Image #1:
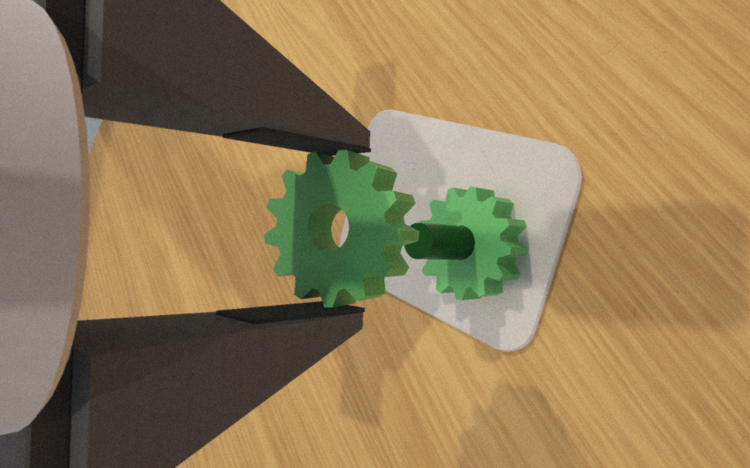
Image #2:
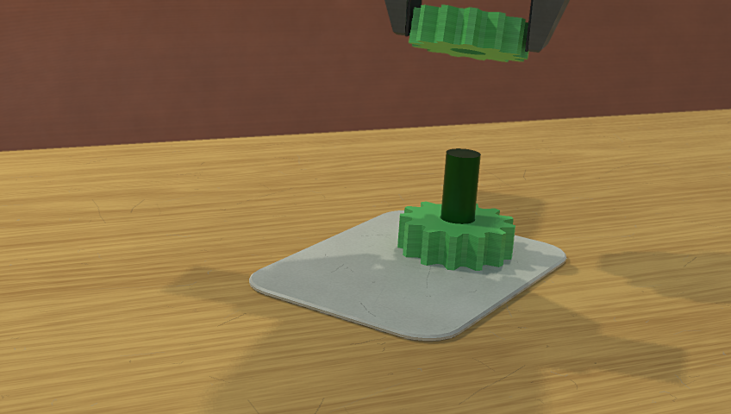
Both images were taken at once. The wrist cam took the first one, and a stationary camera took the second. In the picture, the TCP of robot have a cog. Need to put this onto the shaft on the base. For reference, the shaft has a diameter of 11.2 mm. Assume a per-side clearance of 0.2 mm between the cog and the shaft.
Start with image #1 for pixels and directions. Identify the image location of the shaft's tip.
(417, 240)
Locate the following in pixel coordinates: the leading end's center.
(350, 229)
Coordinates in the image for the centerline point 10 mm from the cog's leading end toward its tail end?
(330, 227)
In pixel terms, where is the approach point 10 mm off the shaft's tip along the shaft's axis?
(395, 240)
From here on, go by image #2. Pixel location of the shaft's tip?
(463, 153)
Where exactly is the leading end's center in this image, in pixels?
(467, 51)
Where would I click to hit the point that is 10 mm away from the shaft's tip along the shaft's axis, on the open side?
(466, 123)
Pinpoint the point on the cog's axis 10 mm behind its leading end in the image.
(472, 20)
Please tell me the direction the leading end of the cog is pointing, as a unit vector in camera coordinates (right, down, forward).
[-0.14, 0.99, 0.03]
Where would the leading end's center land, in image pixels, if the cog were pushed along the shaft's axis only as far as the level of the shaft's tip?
(459, 149)
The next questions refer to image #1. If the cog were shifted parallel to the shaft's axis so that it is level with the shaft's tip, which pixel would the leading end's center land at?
(428, 233)
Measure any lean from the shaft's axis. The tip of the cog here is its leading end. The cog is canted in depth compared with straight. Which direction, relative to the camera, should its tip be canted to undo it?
Toward the camera
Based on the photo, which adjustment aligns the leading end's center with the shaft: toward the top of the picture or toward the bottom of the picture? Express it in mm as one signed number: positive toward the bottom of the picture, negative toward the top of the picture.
+2
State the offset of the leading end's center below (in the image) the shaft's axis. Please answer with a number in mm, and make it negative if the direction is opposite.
-2
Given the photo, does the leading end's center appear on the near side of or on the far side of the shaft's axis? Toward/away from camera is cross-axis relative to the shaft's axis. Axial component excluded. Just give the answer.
Near side
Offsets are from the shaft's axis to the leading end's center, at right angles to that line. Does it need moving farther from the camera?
Yes.
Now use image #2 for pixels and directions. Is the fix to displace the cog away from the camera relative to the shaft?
No
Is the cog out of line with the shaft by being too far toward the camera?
No
